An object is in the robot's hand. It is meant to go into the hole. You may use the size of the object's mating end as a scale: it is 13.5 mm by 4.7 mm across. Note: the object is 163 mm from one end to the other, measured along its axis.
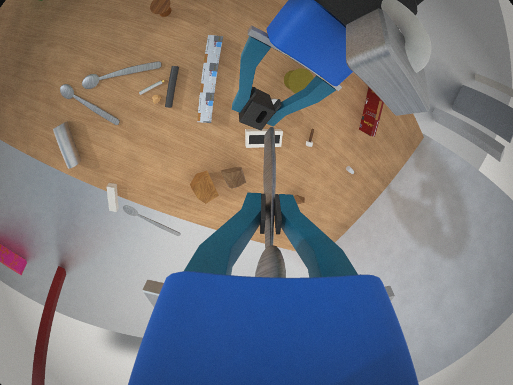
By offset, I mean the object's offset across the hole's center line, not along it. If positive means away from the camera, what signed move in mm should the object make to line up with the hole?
-13.3 mm

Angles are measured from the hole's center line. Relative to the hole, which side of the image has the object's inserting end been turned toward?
Right

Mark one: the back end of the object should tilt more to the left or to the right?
right

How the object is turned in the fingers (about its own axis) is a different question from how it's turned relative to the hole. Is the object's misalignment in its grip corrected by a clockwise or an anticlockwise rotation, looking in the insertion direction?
Anticlockwise

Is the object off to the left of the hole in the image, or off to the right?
It's off to the right.

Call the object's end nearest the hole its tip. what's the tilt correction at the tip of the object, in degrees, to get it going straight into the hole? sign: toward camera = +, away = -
+8°

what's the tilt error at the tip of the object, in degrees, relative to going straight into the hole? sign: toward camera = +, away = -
-8°
